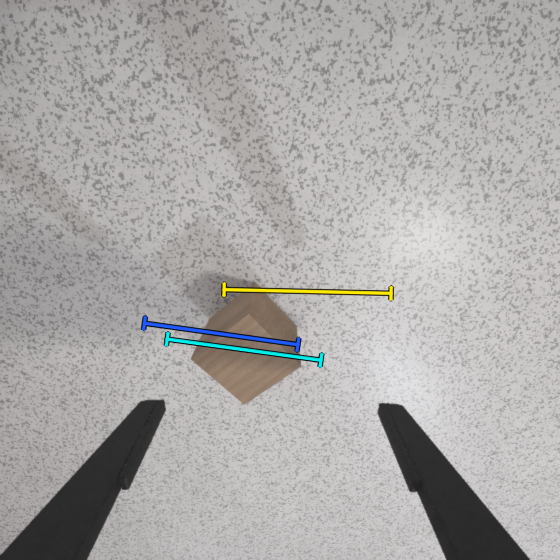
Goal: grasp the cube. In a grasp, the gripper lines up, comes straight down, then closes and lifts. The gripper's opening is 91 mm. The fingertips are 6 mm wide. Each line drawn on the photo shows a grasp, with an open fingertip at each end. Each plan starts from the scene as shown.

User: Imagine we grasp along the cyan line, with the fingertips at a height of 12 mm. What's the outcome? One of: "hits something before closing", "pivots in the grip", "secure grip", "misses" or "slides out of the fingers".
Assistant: slides out of the fingers

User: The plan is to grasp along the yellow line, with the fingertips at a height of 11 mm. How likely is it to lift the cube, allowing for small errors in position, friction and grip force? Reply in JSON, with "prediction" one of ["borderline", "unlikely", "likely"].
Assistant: {"prediction": "unlikely"}

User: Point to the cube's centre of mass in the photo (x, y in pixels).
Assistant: (250, 340)
